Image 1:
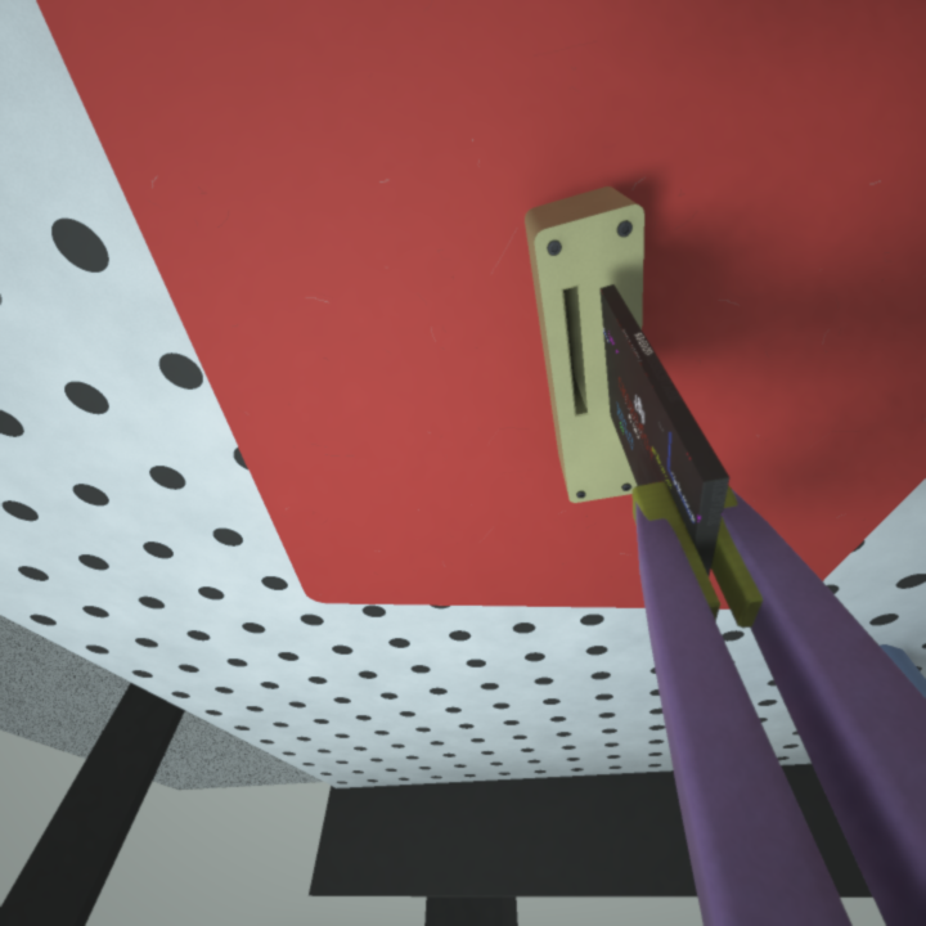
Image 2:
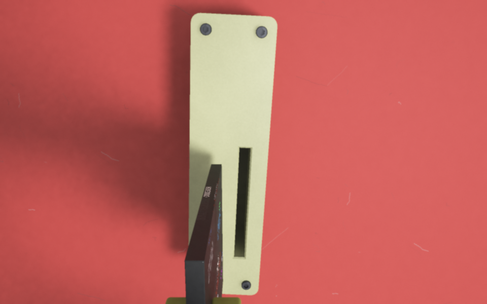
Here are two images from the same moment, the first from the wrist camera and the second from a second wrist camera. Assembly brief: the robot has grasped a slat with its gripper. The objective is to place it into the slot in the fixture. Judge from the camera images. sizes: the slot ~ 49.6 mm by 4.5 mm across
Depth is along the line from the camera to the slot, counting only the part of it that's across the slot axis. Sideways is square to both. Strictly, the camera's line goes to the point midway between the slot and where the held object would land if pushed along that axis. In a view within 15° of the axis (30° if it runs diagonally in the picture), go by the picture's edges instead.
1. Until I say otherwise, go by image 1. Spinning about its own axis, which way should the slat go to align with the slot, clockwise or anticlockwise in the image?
It should go clockwise.

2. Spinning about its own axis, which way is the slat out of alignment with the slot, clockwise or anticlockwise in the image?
It's out anticlockwise.

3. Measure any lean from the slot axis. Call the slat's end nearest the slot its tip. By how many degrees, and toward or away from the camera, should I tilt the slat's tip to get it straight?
4 degrees, away from the camera.

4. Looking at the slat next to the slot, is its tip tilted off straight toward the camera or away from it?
Its tip is tilted off toward the camera.

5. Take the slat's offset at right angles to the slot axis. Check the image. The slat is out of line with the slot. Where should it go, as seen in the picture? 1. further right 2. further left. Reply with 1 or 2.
2

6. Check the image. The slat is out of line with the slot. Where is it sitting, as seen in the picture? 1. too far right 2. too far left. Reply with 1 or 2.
1
